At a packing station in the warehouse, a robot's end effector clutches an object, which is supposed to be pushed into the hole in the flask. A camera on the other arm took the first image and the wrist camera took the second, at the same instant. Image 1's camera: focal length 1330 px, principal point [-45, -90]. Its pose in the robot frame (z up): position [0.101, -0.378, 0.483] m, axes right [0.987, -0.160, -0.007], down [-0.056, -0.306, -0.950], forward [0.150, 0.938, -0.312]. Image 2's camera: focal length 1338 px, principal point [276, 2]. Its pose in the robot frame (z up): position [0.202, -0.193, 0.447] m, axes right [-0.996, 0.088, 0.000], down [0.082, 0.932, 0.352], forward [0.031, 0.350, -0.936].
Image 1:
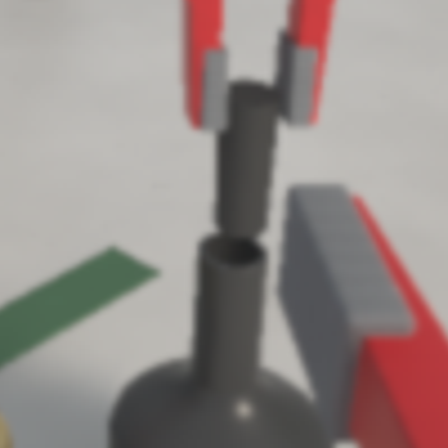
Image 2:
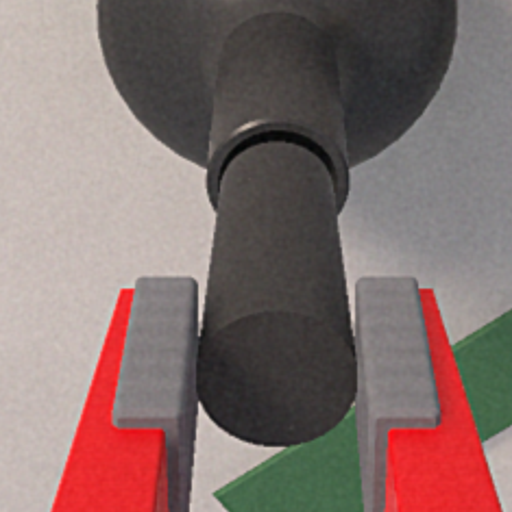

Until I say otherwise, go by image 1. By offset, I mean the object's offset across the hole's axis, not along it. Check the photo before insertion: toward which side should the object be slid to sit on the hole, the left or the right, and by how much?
The left, 1.3 mm
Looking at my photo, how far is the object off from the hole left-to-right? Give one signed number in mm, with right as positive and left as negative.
+1.3 mm
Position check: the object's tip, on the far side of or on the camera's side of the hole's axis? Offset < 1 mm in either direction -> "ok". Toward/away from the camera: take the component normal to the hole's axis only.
Camera's side
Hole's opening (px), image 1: [232, 249]
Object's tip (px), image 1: [240, 223]
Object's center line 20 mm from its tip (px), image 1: [245, 146]
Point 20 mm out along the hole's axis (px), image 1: [237, 174]
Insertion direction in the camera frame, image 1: [0.01, 0.95, 0.31]
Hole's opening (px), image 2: [277, 184]
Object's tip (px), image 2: [276, 192]
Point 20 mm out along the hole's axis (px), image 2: [278, 276]
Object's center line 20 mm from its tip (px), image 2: [276, 293]
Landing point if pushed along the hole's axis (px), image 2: [276, 153]
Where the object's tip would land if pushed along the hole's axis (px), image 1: [238, 258]
